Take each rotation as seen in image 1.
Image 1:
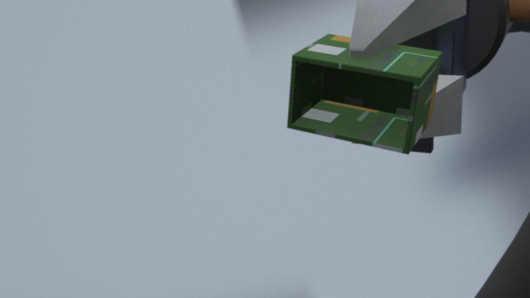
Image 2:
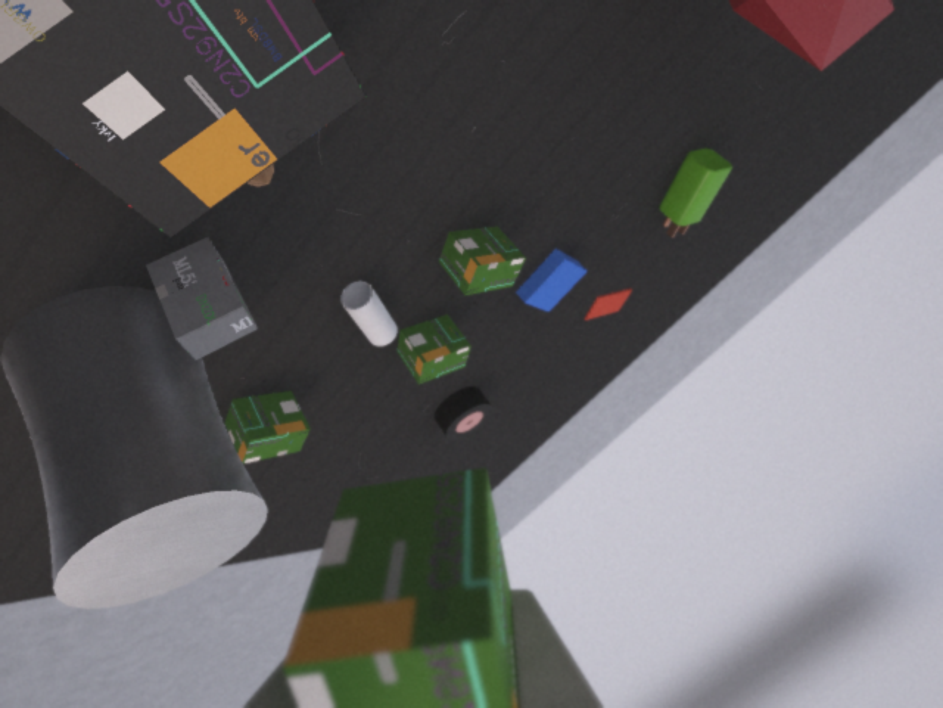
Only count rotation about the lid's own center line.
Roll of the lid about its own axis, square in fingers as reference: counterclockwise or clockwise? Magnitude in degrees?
Clockwise, 8 deg
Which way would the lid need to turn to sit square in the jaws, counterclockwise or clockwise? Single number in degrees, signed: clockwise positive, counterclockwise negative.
-8
